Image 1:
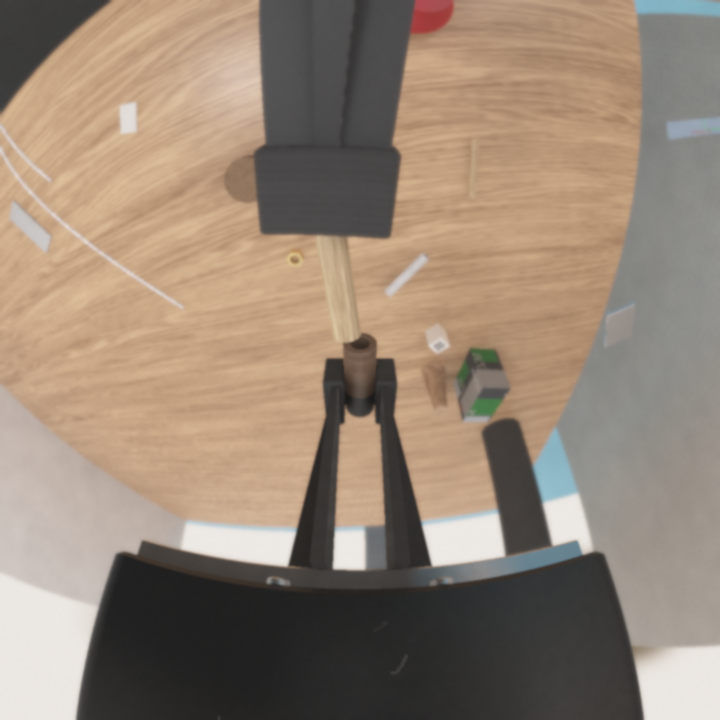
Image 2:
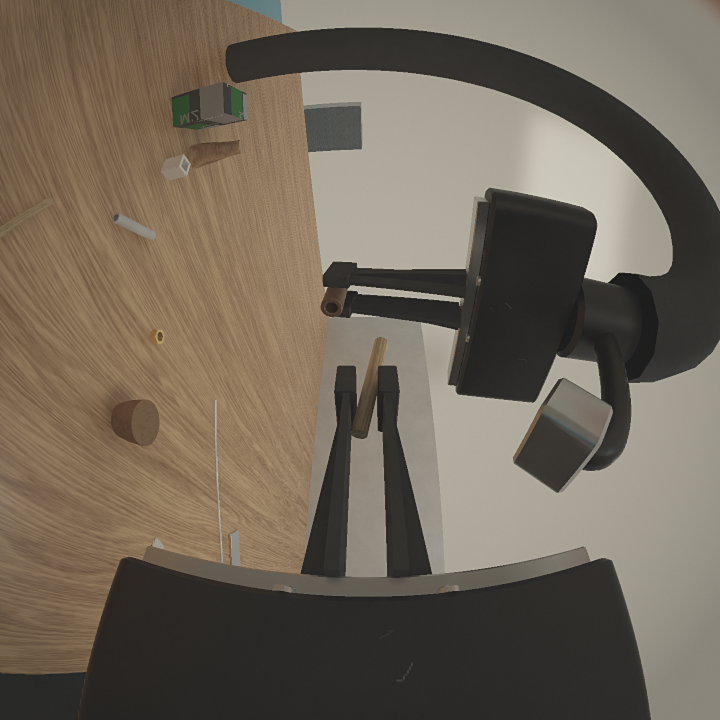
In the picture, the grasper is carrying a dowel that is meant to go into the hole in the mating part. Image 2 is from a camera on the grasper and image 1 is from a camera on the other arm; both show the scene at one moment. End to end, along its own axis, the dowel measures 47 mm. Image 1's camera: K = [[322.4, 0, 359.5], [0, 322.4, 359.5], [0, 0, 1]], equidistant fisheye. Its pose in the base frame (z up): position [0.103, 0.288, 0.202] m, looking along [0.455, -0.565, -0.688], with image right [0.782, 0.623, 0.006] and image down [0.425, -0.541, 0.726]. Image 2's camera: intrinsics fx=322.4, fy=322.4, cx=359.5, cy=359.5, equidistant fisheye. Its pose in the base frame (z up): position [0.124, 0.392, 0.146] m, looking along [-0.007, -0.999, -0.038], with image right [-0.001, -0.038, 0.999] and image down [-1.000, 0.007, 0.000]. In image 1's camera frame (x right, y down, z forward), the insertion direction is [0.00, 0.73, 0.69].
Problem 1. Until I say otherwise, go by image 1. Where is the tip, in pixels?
(347, 334)
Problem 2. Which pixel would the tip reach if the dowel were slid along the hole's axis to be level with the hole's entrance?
(349, 405)
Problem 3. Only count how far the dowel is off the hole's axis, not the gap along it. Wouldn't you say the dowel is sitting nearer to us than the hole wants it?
Yes
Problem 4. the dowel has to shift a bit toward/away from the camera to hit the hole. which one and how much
away, 25.9 mm
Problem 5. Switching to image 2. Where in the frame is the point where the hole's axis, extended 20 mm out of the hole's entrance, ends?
(324, 330)
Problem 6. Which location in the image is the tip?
(381, 342)
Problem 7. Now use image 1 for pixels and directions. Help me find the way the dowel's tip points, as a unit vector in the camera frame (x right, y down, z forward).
[0.12, 0.80, 0.59]
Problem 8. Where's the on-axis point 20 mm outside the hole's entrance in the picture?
(359, 289)
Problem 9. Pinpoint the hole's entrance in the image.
(359, 342)
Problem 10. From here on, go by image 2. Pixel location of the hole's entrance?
(331, 308)
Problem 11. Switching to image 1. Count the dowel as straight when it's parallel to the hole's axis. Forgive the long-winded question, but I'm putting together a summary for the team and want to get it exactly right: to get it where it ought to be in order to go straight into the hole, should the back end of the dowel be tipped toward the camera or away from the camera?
Toward
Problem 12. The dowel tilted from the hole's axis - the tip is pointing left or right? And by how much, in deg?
right, 7°
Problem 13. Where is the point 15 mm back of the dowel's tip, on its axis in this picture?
(336, 269)
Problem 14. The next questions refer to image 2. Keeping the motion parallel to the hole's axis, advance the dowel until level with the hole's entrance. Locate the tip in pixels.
(382, 314)
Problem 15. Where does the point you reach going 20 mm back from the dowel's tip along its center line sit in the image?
(373, 375)
